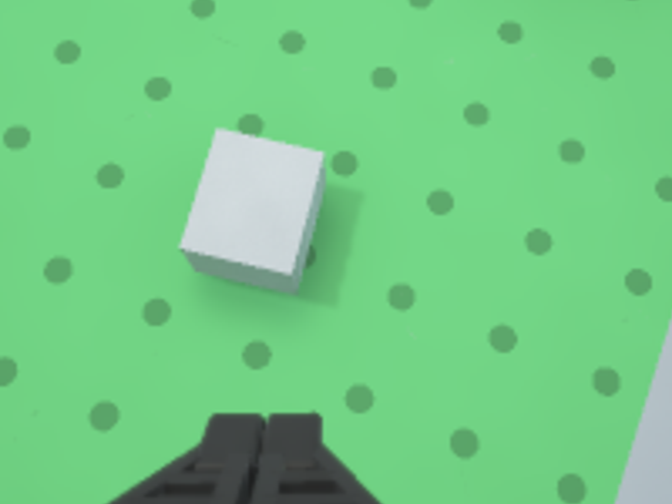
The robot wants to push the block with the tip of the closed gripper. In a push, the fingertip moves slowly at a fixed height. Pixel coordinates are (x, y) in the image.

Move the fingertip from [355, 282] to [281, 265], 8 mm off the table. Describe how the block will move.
It slides, and turns clockwise by about 25° (seen from above).

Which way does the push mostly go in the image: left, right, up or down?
left
